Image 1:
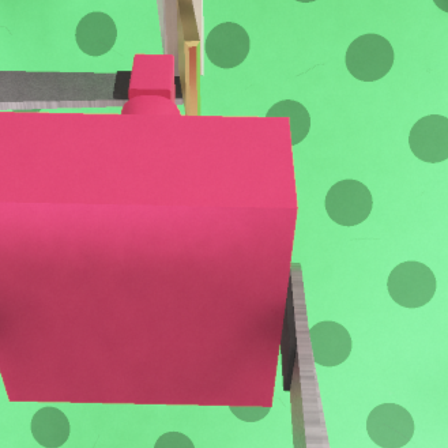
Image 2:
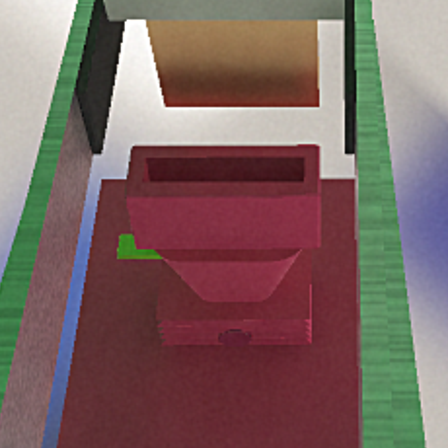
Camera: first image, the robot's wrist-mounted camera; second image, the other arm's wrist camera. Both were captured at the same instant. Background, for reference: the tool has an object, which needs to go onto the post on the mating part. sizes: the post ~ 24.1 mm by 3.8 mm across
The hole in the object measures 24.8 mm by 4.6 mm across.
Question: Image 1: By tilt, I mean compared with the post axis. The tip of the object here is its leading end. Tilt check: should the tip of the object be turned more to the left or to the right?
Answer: left
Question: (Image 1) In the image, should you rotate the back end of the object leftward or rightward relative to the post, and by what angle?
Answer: Rightward, 7°
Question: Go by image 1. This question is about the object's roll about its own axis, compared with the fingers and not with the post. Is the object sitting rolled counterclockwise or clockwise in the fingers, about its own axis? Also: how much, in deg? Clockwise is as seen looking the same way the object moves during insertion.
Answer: 0 deg
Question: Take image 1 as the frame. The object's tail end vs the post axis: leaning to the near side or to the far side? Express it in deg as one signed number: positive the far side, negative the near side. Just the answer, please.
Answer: 0
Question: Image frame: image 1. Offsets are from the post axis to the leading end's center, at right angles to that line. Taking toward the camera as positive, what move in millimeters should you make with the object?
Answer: 1.8 mm
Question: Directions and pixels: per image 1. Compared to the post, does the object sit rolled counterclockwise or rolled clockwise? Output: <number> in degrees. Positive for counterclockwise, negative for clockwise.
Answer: -1
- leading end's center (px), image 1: [156, 105]
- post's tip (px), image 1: [193, 85]
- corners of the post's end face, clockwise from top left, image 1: [188, 46], [196, 46], [197, 121], [190, 121]
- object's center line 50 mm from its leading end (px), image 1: [140, 244]
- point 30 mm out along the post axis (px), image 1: [205, 157]
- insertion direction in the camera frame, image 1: [-0.10, -0.70, 0.70]
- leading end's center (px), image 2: [224, 169]
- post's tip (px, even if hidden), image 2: [243, 100]
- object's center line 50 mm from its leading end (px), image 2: [239, 324]
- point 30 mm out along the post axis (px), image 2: [253, 187]
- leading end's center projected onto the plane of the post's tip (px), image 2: [222, 156]
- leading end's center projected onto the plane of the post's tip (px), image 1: [155, 96]
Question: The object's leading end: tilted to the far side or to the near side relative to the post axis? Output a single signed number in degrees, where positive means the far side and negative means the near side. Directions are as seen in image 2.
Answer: +7
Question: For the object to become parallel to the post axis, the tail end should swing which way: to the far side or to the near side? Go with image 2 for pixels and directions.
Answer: far side
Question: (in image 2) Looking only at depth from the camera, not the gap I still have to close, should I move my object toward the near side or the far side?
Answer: Toward the far side.
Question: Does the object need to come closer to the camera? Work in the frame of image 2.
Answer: No.
